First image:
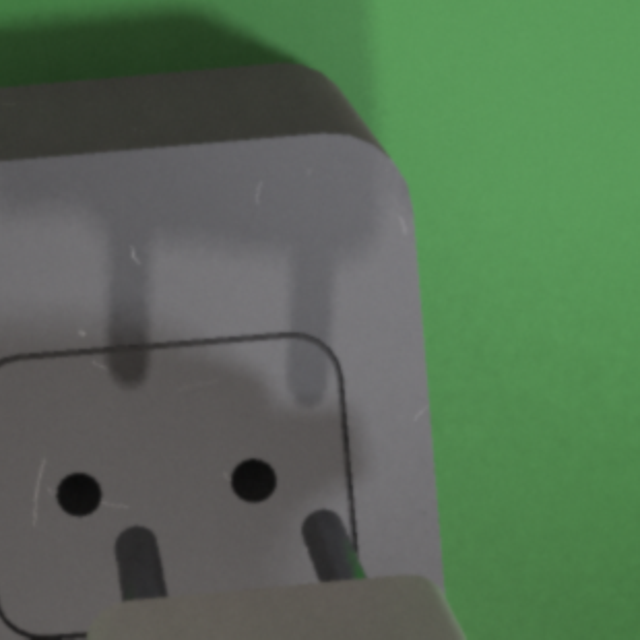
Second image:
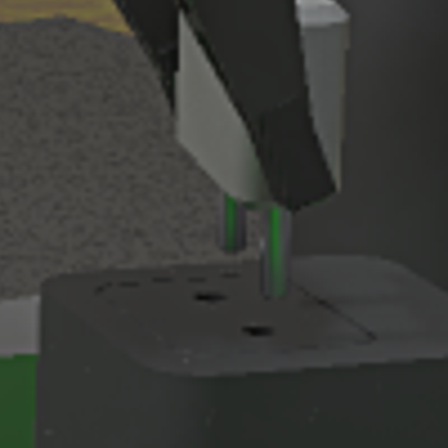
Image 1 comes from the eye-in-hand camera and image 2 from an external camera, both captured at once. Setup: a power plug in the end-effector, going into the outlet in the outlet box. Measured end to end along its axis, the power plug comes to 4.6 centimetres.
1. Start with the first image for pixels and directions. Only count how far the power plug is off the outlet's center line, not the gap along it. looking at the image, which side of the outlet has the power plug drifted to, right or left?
right
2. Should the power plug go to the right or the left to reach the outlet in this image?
The left
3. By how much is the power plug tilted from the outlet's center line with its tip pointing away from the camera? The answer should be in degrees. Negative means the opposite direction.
-3.3
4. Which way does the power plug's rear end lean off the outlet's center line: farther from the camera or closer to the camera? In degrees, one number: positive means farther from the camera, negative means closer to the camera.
3.3
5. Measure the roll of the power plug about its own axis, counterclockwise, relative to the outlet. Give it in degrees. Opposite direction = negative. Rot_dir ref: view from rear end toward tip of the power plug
-3.4
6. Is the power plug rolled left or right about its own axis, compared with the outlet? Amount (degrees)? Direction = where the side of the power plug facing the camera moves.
right, 3.4°
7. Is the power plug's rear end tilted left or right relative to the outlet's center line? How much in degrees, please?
right, 5.4°
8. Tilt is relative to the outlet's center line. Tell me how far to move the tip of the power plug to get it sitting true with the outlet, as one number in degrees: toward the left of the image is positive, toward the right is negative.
-5.4°
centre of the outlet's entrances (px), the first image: (166, 487)
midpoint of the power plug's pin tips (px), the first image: (228, 534)
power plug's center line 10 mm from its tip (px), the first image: (250, 611)
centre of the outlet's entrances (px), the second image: (233, 313)
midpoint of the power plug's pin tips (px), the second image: (252, 271)
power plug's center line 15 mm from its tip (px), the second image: (255, 177)
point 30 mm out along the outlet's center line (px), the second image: (243, 120)
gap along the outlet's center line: 8.2 mm
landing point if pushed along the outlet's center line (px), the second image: (249, 324)
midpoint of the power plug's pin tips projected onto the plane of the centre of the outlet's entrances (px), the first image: (220, 483)
